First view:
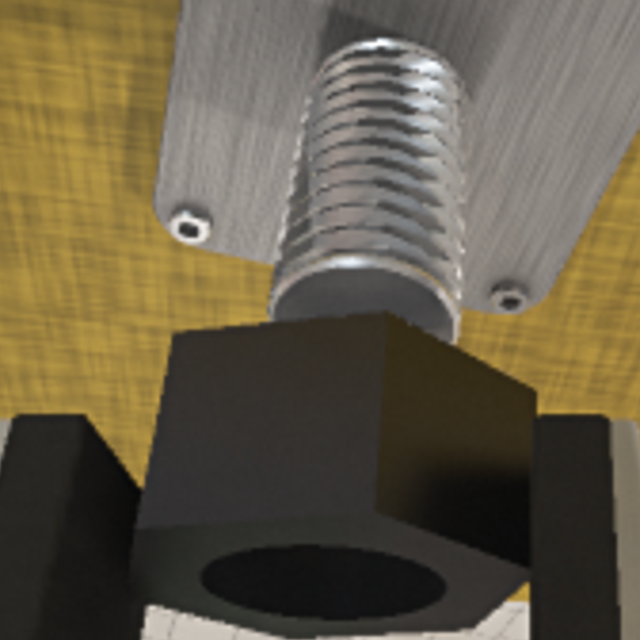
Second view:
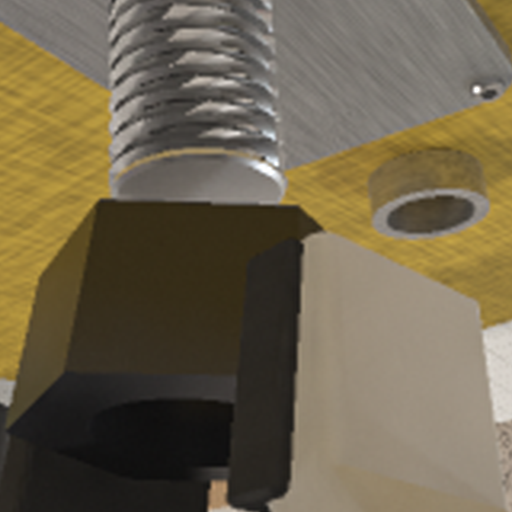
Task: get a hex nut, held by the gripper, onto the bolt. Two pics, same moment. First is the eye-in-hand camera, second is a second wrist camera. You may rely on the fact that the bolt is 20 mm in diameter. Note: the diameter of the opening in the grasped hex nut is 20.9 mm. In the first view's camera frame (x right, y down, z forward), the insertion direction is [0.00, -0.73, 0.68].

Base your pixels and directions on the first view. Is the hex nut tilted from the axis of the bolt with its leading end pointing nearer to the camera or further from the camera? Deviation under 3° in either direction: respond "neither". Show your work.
Leading end at (341, 404)
10 mm back along its center line: (332, 507)
If it were straight, that would be at (330, 498)
The difference has a component of 10.3 px further from the camera
At about 5.98 px/mm, that's 10.3 / 5.98 = 1.7 mm
Its back end leans asin(1.7 / 10) = 10° that way, so its leading end points nearer to the camera
=> nearer

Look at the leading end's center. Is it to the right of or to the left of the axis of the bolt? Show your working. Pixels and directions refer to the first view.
Leading end at (341, 404), bolt at (363, 328)
Gap along the axis ≈ 10.0 mm
Pushed straight on, it lands at (352, 322)
Its miss has a component of 12.2 px to the left
Scale that way ≈ 10.09 px/mm
Offset = 12.2 / 10.09 = 1.2 mm
=> left

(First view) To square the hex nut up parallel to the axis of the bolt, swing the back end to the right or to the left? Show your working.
Leading end at (341, 404)
10 mm back along its center line: (332, 507)
If it were straight, that would be at (330, 498)
The difference has a component of 3.3 px to the right
At about 11.47 px/mm, that's 3.3 / 11.47 = 0.3 mm
Its back end leans asin(0.3 / 10) = 2° that way, so its leading end points to the left
=> left
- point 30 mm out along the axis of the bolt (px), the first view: (330, 610)
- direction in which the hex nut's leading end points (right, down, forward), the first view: [0.00, -0.84, 0.54]
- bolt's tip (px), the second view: (199, 198)
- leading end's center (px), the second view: (215, 279)
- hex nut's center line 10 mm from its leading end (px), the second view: (205, 368)
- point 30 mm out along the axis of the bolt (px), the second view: (211, 473)
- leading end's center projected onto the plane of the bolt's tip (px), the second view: (211, 196)

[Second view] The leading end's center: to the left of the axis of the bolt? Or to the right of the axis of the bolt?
right

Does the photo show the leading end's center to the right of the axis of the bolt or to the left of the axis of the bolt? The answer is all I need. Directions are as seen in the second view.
right
